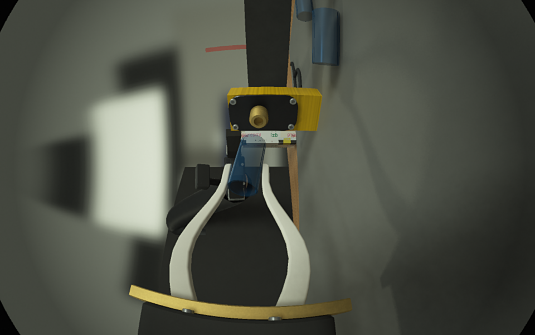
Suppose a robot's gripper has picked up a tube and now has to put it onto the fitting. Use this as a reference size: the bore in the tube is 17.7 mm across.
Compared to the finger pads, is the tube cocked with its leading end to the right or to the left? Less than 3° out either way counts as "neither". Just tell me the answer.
right
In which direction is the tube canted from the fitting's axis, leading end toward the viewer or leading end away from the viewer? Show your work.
If it were straight, the tube would be seen about 35° from end-on
It's seen about 46° from end-on
Its back end leans 46 - 35 = 11° away from the viewer, so its leading end points toward the viewer
=> toward
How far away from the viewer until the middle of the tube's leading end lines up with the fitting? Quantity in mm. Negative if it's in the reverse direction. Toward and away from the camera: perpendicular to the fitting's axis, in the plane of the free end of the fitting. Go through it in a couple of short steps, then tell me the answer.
Leading end at (253,143), fitting at (258,121)
Gap along the axis ≈ 27.6 mm
Pushed straight on, it lands at (255,126)
Its miss has a component of 4.7 px away from the viewer
Scale that way ≈ 0.97 px/mm
Offset = 4.7 / 0.97 = 4.8 mm
=> -4.8
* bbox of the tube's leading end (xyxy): [241, 133, 266, 152]
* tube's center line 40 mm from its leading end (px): (243,186)
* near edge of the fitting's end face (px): (259,114)
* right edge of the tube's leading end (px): (266,145)
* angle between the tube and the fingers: 12°
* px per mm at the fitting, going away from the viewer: 1.0
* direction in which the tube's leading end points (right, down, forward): [0.12, -0.78, 0.62]
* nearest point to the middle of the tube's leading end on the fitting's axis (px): (257,138)
